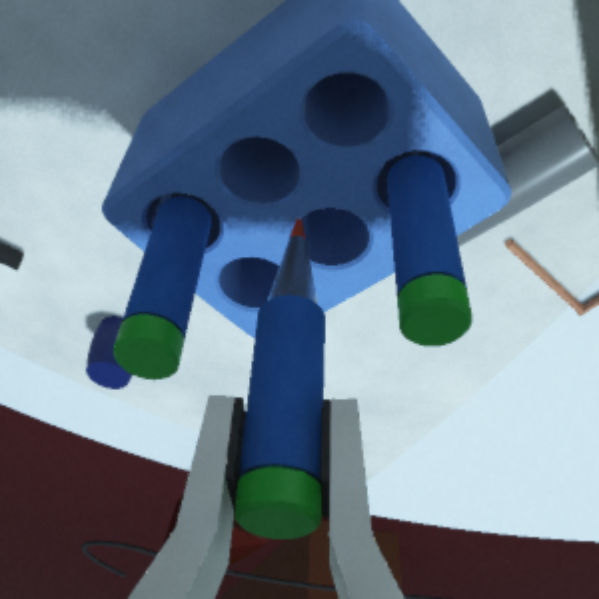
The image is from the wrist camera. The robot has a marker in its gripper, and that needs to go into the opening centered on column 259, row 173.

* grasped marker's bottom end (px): (298, 220)
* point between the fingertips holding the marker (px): (284, 420)
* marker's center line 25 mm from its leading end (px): (293, 286)
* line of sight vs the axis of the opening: 36 degrees
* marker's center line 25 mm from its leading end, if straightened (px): (293, 286)
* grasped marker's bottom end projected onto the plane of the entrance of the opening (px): (299, 214)
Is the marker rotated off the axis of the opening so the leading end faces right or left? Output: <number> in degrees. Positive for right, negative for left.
0
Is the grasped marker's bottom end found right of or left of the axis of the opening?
right
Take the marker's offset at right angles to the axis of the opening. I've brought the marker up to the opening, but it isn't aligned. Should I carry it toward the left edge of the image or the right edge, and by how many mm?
The left edge, 12 mm
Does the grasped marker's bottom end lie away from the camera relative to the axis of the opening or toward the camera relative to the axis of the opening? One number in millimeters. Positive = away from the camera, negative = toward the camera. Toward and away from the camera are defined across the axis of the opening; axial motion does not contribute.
12
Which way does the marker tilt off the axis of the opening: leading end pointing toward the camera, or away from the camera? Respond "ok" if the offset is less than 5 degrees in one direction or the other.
ok
